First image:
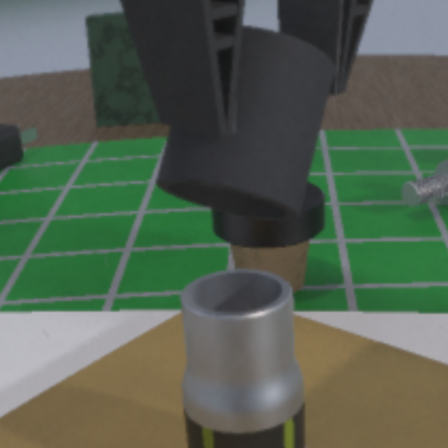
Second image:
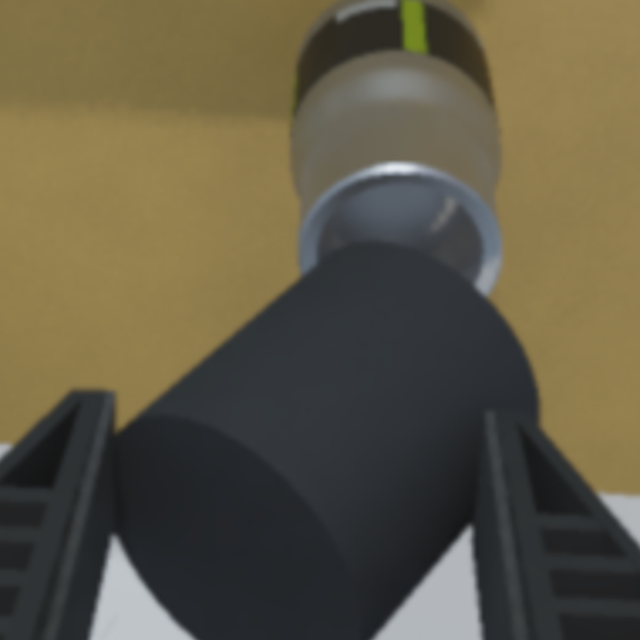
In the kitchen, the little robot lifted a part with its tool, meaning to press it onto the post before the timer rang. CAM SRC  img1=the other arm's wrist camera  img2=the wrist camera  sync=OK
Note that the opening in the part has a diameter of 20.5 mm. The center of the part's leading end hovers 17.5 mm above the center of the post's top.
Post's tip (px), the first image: (236, 291)
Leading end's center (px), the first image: (226, 201)
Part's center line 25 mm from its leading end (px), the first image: (261, 65)
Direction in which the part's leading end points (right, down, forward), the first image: [-0.23, 0.97, 0.06]
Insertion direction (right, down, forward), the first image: [0.02, 0.82, 0.57]
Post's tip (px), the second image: (400, 256)
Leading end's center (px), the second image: (417, 364)
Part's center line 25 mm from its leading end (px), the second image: (243, 537)
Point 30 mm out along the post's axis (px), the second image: (409, 456)
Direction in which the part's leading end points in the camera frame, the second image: [0.57, -0.42, 0.71]
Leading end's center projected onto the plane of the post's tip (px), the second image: (410, 256)
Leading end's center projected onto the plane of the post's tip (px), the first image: (232, 293)
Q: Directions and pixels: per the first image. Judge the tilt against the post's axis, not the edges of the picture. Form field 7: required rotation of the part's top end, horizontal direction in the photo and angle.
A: Left, 17°
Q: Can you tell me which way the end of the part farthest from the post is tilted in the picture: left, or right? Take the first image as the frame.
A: Right
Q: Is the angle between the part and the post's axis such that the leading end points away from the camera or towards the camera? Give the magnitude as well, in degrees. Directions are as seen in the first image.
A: Towards, 30°
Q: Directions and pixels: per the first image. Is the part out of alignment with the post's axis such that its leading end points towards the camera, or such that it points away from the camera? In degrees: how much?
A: Towards, 30°
